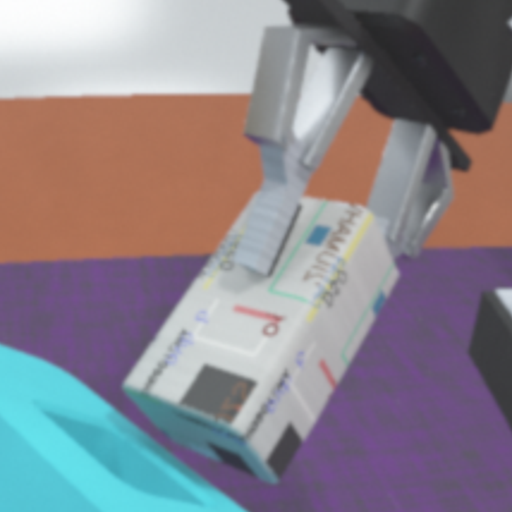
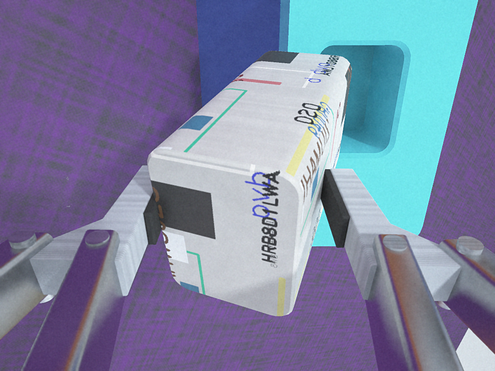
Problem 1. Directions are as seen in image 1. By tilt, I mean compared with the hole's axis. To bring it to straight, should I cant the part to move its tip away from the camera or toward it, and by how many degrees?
Tip away from the camera, 23°
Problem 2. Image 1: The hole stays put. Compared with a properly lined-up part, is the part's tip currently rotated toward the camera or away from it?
The tip is rotated 23° toward the camera.
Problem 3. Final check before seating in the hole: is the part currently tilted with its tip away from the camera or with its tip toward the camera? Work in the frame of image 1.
It is tilted with its tip 23° toward the camera.
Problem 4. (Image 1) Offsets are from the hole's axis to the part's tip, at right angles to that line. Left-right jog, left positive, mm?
17 mm
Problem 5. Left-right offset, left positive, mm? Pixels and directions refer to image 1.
-17 mm
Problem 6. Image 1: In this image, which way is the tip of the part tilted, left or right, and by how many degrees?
Left, 5 degrees
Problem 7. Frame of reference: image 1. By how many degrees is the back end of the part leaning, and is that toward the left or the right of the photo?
5°, toward the right.
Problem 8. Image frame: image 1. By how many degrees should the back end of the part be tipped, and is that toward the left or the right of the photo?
5°, toward the left.
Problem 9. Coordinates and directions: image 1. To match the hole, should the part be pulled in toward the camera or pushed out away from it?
Pulled in
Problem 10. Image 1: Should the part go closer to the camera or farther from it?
Closer
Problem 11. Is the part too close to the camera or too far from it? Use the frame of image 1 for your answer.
Too far
